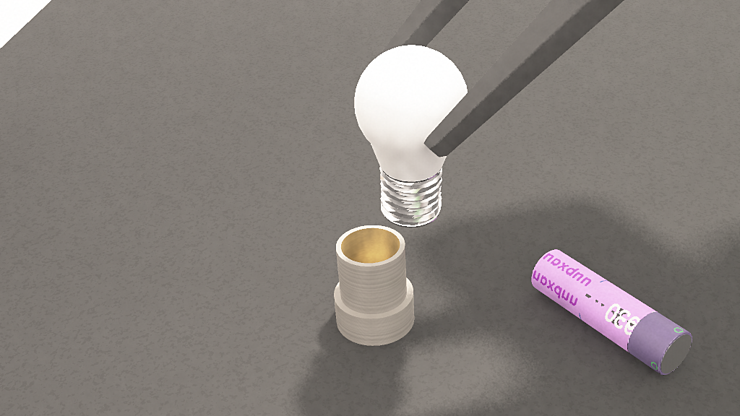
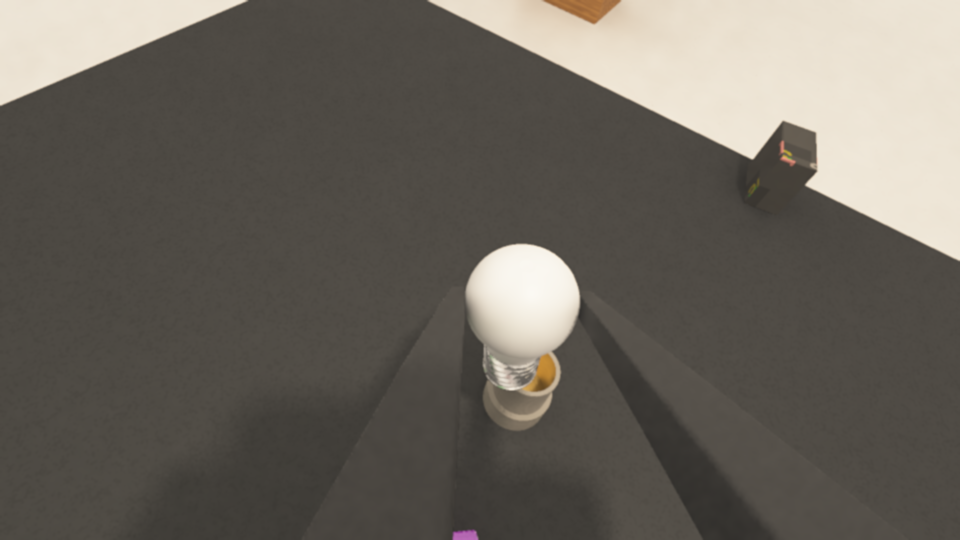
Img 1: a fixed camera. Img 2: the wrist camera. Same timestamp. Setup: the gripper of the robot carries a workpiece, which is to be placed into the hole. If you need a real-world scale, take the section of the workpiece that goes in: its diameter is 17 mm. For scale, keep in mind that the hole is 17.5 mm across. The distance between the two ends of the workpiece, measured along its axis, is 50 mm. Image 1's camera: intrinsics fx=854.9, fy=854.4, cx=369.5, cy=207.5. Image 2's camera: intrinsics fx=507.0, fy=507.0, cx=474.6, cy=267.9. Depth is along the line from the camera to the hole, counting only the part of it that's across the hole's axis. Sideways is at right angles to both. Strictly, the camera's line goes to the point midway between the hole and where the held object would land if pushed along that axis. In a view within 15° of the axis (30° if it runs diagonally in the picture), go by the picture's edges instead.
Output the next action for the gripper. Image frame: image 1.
Swing the workpiece's top 7° away from the camera, pivoting on its leading end. Move the workpiece 12 mm left and 6 mm away from the camera. Then guide it straight in.
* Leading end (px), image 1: (411, 209)
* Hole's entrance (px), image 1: (370, 245)
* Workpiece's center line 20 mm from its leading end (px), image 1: (411, 151)
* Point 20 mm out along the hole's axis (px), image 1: (366, 188)
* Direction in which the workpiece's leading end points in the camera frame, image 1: [0.03, 0.76, 0.65]
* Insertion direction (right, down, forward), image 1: [0.06, 0.83, 0.56]
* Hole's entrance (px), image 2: (531, 367)
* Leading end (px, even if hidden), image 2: (509, 366)
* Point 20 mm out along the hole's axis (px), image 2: (546, 340)
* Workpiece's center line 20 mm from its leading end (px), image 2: (515, 332)
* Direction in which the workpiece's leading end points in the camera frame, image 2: [-0.03, 0.62, 0.79]
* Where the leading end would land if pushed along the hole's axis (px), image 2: (500, 387)
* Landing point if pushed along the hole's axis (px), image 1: (412, 255)
